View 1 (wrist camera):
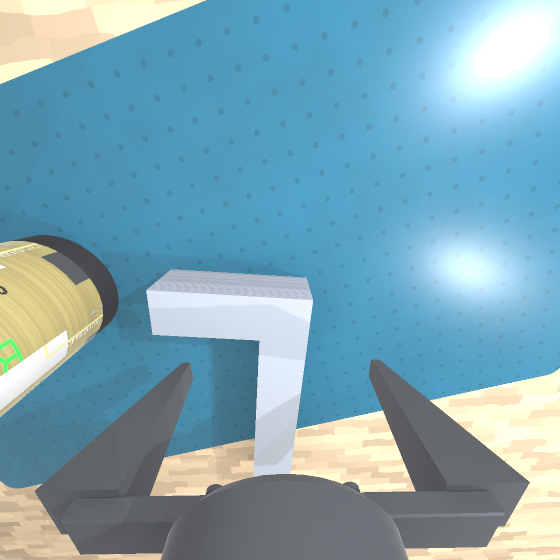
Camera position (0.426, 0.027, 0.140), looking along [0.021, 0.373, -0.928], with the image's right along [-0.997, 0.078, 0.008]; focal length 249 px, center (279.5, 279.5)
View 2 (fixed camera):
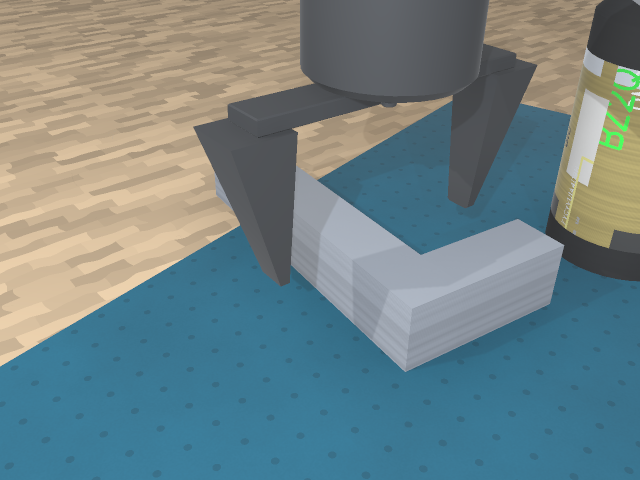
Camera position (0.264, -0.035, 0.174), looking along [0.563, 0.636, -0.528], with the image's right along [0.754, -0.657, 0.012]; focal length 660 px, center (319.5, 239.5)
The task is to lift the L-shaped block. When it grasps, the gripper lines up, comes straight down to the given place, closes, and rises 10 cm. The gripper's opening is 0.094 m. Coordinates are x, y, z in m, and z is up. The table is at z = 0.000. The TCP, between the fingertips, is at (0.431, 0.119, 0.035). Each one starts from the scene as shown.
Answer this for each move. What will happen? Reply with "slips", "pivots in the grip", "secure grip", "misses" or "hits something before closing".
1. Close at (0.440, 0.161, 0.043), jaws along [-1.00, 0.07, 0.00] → misses
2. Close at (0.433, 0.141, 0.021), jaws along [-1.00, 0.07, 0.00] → secure grip
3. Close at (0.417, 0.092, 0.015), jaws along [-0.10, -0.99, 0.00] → hits something before closing
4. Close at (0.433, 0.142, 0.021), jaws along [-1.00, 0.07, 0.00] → secure grip
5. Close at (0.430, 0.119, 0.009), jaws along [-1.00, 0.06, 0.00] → secure grip
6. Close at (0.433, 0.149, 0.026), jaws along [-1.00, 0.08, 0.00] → secure grip
